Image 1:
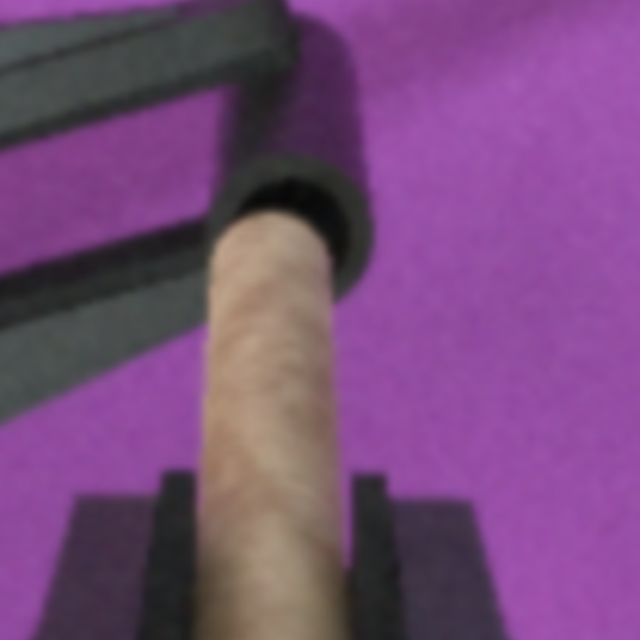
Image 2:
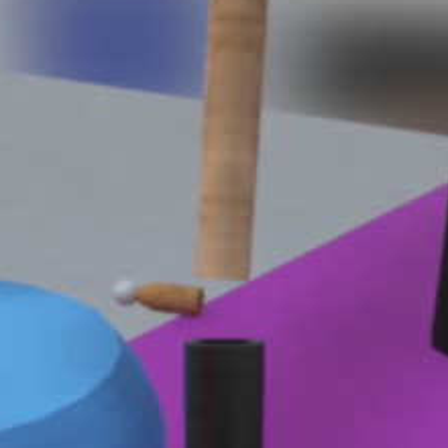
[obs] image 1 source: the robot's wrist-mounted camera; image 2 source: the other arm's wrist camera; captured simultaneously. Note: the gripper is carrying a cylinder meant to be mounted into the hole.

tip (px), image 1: (270, 269)
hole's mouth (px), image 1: (290, 236)
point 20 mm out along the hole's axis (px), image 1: (290, 315)
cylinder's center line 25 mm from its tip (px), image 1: (270, 408)
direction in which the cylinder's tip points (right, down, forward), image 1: [0.00, -0.32, 0.95]
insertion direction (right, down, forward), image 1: [0.00, -0.26, 0.97]
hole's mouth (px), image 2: (223, 341)
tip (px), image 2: (221, 278)
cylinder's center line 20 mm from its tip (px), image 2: (231, 122)
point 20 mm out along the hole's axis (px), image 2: (223, 190)
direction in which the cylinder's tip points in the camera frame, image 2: [-0.06, 0.97, 0.23]
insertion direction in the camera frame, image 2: [0.00, 0.98, 0.22]
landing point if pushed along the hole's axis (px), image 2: (221, 342)
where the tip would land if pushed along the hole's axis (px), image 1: (271, 237)
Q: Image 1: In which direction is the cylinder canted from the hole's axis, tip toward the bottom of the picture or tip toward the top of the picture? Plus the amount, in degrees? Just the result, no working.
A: 4° up
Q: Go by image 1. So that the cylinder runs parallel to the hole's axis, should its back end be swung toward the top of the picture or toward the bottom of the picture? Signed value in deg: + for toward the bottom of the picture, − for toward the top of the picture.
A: -4
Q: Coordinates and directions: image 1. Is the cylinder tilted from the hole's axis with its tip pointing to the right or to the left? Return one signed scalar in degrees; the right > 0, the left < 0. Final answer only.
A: 0
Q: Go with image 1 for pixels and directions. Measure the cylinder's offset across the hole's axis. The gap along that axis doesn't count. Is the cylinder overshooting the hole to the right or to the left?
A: left
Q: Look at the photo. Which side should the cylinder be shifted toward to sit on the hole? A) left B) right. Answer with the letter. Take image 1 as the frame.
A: B
